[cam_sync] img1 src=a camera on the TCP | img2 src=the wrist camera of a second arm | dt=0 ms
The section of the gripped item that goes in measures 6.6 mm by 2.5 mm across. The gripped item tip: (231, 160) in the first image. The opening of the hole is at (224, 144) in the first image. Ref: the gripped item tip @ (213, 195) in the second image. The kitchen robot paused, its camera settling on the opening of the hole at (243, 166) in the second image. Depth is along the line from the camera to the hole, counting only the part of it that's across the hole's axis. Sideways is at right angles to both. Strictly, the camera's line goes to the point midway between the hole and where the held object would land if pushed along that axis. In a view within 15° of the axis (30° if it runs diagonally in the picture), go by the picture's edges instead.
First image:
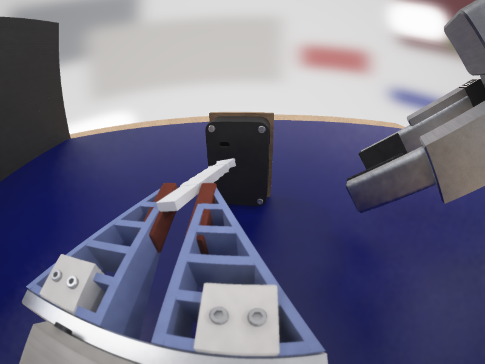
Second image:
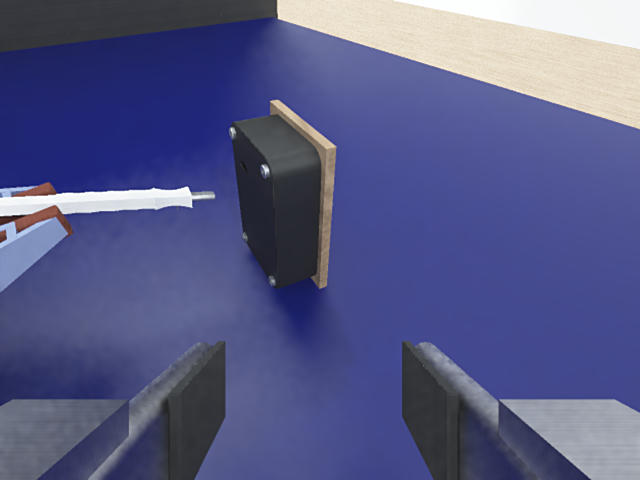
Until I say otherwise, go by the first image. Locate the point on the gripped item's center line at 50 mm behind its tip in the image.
(198, 183)
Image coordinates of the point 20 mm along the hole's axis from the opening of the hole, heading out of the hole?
(217, 153)
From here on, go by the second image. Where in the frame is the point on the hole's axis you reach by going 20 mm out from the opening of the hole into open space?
(200, 176)
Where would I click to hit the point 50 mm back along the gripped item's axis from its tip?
(80, 202)
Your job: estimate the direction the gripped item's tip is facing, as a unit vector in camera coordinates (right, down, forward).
[0.91, -0.10, 0.40]
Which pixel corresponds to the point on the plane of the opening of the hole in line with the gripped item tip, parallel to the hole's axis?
(251, 186)
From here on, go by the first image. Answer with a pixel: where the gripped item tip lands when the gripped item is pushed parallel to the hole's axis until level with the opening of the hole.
(235, 151)
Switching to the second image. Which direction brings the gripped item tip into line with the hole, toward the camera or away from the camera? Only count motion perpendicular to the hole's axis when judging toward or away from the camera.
away
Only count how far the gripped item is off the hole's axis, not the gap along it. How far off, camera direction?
4.2 mm too close to the camera.
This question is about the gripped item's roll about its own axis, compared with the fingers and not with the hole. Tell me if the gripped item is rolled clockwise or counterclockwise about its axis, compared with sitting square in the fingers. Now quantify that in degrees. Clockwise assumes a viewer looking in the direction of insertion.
Can't tell exactly from this view: probably between 11.0 degrees clockwise and 18.0 degrees counterclockwise. I'd look again from closer, or from another side.
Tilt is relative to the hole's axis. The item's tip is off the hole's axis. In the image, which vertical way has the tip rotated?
Down
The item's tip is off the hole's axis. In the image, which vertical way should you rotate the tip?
Up
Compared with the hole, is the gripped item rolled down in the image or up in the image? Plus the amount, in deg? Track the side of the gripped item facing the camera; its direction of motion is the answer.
Hard to tell from this view: somewhere between 21.0 degrees up and 8.0 degrees down. A closer look or another angle would help.
